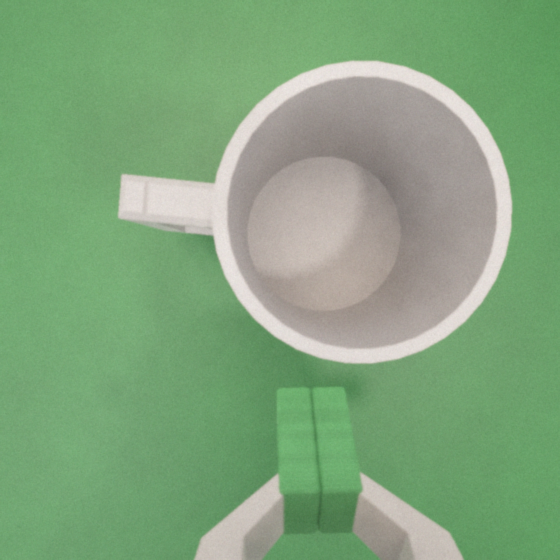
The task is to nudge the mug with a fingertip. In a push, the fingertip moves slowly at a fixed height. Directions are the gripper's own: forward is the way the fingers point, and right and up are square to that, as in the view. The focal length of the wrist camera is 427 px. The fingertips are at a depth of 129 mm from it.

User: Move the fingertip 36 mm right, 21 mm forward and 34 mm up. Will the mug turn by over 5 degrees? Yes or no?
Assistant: Yes
